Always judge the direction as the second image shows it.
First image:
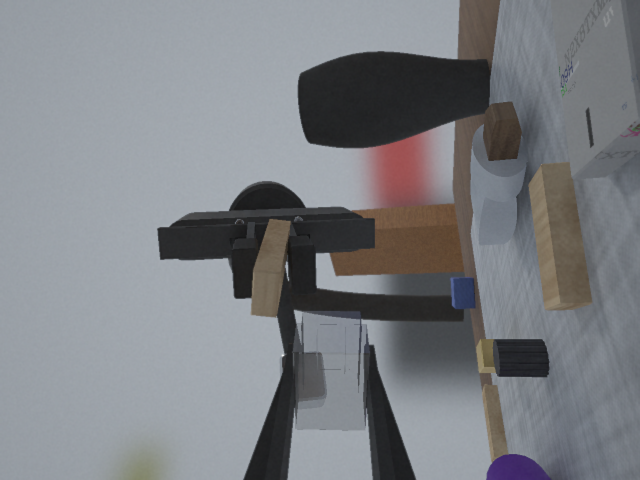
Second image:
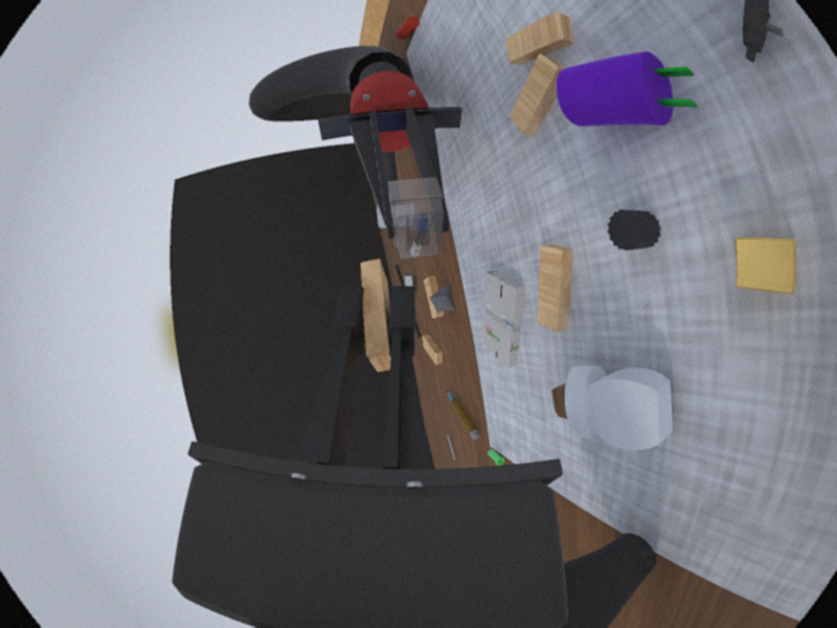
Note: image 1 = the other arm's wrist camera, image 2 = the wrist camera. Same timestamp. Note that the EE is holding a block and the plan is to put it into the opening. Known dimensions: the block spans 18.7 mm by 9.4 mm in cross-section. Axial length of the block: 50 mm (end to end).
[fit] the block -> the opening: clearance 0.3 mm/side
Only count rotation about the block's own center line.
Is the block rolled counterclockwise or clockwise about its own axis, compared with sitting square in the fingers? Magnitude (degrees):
Counterclockwise, 6 deg

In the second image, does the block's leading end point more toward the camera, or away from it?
Away

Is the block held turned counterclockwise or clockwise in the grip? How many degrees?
Counterclockwise, 6 deg
